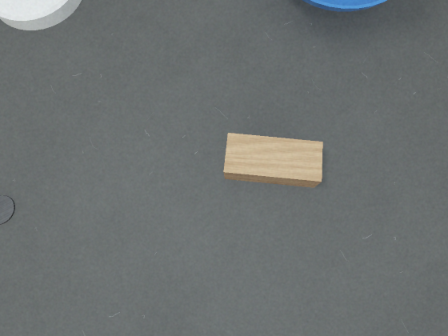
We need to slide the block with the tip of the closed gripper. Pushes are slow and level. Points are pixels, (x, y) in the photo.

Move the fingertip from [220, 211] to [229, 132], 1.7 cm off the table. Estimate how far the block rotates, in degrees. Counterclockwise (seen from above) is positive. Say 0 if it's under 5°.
-49
